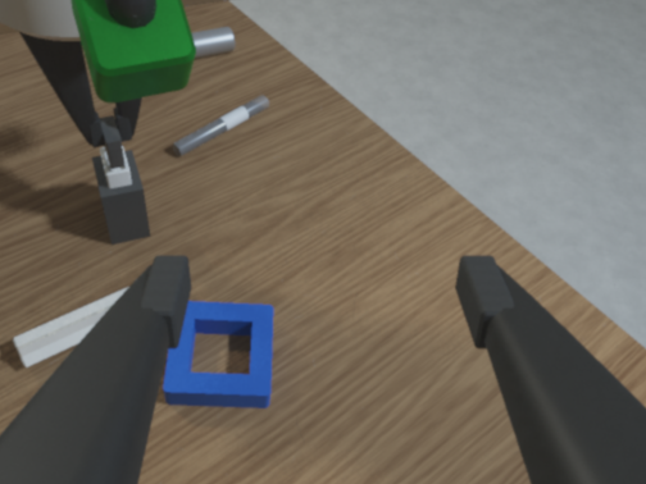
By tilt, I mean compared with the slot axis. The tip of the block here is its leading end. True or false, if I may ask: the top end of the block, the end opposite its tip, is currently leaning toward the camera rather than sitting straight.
True
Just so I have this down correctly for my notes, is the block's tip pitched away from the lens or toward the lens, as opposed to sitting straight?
Away
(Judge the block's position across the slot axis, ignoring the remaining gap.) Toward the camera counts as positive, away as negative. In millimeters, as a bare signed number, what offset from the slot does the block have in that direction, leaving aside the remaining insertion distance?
3.5
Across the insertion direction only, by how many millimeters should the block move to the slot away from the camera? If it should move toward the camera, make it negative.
+3.5 mm
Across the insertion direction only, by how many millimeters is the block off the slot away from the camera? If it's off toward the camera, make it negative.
-3.5 mm
